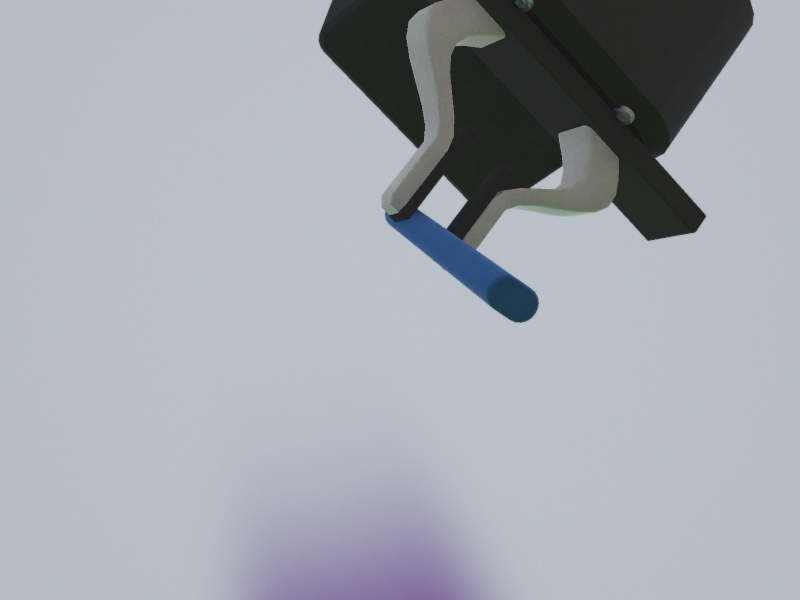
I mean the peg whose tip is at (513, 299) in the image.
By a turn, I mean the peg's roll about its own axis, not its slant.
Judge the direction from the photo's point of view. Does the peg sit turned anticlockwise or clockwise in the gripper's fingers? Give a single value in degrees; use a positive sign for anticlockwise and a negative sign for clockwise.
11

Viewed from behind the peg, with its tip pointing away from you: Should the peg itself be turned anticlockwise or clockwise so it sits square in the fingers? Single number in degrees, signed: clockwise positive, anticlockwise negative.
-11

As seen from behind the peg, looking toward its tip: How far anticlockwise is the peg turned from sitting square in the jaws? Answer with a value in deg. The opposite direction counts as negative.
-11
